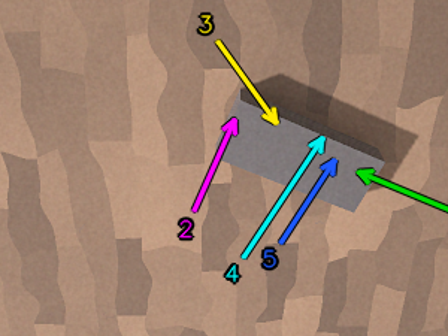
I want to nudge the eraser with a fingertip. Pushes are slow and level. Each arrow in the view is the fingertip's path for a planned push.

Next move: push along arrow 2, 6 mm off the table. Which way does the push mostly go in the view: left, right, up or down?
up

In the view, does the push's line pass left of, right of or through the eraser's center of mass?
Left of it

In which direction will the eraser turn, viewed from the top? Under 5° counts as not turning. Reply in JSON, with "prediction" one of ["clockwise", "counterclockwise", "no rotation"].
{"prediction": "clockwise"}
